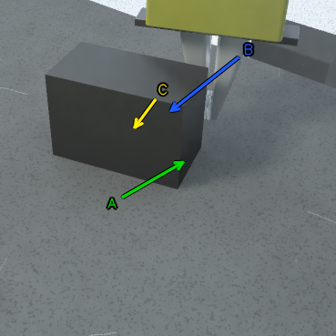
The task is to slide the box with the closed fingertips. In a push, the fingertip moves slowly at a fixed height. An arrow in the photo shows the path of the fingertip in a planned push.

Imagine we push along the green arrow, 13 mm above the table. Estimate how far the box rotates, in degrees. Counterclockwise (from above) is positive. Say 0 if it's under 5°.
23

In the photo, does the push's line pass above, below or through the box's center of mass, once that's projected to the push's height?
Below it

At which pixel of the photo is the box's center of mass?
(127, 113)

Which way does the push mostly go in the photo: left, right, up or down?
right
